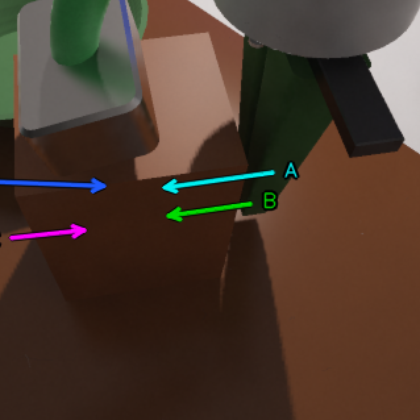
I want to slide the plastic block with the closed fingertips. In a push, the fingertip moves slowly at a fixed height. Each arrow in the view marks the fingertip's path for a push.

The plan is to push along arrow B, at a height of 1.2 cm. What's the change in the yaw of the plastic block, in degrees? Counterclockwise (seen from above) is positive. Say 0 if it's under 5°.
0
